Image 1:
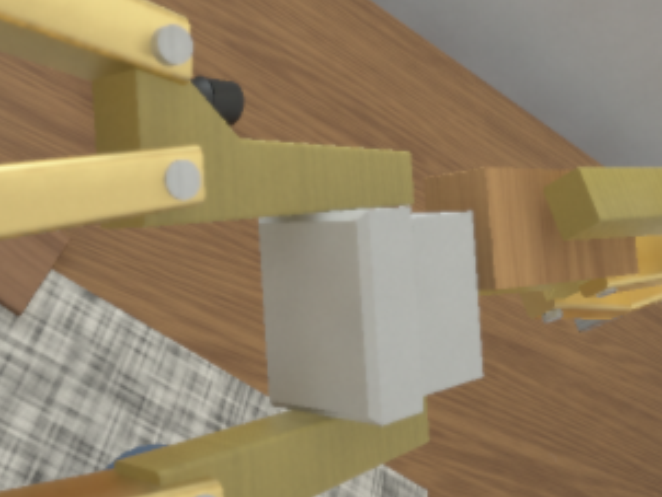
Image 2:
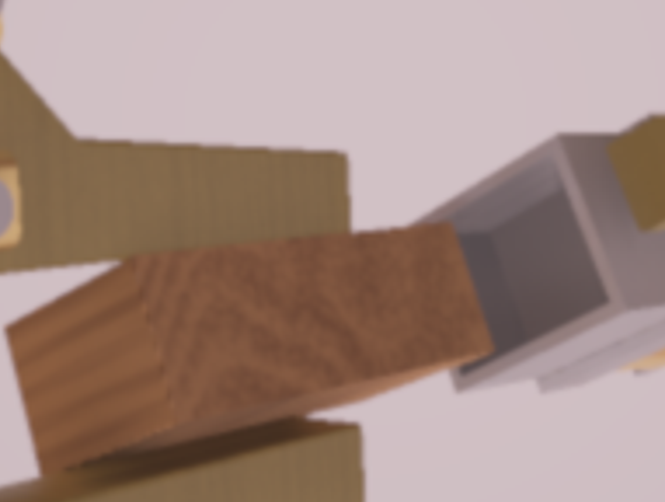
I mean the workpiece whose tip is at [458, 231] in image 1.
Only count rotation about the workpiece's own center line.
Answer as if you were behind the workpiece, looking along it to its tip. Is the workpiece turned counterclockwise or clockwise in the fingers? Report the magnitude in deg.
19.4 degrees counterclockwise
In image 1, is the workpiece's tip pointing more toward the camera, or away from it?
Toward
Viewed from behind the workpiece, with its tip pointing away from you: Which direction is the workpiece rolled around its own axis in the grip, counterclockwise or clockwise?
Counterclockwise
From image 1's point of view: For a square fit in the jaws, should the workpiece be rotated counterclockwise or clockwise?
Counterclockwise
